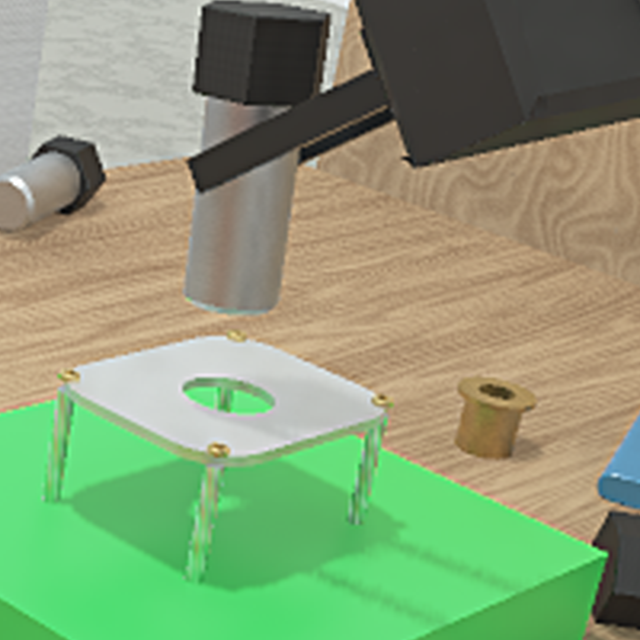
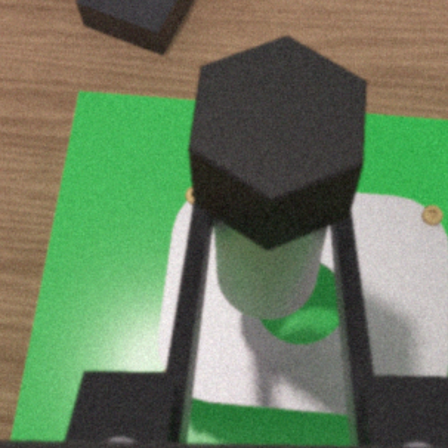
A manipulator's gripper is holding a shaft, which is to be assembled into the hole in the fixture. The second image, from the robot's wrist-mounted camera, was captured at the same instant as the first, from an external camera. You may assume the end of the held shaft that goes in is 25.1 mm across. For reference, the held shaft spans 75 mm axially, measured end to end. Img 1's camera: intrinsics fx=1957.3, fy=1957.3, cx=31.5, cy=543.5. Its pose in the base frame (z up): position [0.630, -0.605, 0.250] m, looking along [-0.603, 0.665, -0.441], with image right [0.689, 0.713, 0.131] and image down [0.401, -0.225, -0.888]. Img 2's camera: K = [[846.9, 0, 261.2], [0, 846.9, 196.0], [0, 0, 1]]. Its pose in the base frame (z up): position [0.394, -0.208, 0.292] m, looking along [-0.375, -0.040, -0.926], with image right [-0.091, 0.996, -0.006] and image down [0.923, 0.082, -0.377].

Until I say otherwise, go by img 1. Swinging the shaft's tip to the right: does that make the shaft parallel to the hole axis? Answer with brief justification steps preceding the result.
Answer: Tip at (230, 304)
50 mm back along its center line: (254, 112)
If it were straight, that would be at (265, 116)
The difference has a component of 11.1 px to the left
At about 3.99 px/mm, that's 11.1 / 3.99 = 2.8 mm
Its rear end leans asin(2.8 / 50) = 3° that way, so its tip points to the right
So: no
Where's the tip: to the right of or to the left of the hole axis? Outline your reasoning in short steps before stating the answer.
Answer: Tip at (230, 304), hole at (228, 395)
Gap along the axis ≈ 28.3 mm
Pushed straight in, it lands at (211, 403)
Its miss has a component of 15.5 px to the left
Scale that way ≈ 3.72 px/mm
Offset = 15.5 / 3.72 = 4.2 mm
So: left
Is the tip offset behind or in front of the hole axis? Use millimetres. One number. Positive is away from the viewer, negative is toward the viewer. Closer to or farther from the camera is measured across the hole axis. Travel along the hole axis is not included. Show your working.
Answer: Img 1: tip at (230, 304), hole at (228, 395)
Img 2: tip at (266, 274), hole at (300, 300)
Let g be the gap along the axis, d the offset away from img 1's camera, and s the offset to the right in img 1
s ≈ -4.2 mm
In img 1 it looks 23.3 mm out along the axis: 0.93 g + 0.36 d = 23.3
In img 2 it looks -9.4 mm across the axis (right is positive): 0.76 d + 0.65 s = -9.4
Solving: g = 28.5 mm, d = -8.8 mm
So: -8.8
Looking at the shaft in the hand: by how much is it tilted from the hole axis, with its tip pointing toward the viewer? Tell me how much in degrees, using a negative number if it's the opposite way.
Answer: 4
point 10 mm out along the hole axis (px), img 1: (235, 360)
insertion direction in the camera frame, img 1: [-0.13, 0.89, 0.44]
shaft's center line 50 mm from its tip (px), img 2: (274, 181)
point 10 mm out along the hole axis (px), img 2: (301, 290)
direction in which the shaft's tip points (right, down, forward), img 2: [-0.03, 0.46, 0.89]
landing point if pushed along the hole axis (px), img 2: (266, 303)
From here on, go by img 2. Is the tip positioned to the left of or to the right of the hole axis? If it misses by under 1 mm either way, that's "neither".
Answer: left
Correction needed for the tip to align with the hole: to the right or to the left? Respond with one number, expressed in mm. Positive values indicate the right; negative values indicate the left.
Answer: 9.6
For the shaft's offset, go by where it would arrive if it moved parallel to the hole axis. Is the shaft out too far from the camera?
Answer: No
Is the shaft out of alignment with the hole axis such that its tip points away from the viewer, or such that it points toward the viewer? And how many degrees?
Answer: toward, 5°
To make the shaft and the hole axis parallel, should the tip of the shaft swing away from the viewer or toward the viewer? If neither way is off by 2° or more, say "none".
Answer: away
